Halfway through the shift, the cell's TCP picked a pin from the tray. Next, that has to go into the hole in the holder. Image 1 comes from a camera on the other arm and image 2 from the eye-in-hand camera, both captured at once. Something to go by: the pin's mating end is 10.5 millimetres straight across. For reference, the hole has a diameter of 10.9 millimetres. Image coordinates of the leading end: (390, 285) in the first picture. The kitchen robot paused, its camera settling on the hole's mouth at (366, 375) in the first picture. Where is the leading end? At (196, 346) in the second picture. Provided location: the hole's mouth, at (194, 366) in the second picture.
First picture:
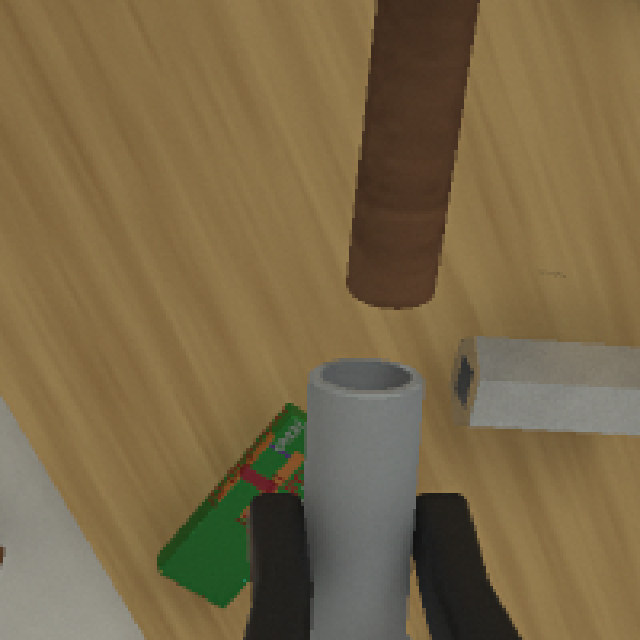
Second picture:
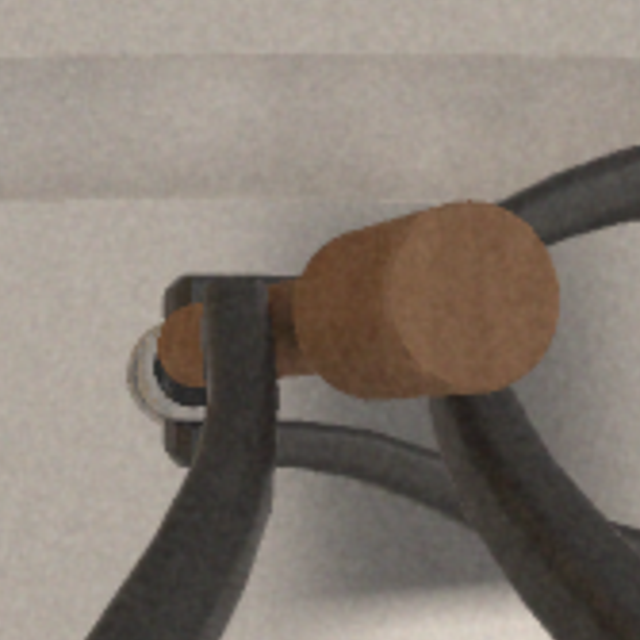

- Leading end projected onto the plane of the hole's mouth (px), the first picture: (384, 374)
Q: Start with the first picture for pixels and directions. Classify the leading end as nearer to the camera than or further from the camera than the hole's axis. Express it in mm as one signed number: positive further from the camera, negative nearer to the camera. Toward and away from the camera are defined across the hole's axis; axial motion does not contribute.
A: 1
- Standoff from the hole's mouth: 11 mm
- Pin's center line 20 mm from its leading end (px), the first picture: (411, 128)
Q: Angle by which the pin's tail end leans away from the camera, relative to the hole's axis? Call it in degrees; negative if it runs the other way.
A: -15
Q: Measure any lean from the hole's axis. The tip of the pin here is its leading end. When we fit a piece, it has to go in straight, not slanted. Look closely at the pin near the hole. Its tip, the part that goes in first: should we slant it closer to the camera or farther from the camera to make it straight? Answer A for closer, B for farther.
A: A
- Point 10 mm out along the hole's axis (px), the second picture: (198, 364)
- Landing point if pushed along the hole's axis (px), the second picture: (192, 349)
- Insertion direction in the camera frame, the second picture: [0.03, 0.06, 1.00]
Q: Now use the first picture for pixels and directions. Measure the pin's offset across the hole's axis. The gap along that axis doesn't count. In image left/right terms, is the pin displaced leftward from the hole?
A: No
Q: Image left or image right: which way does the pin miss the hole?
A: Image right
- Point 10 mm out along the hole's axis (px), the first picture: (370, 295)
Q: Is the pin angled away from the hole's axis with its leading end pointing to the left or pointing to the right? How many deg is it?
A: Left, 3 degrees
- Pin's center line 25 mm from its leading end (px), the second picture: (266, 333)
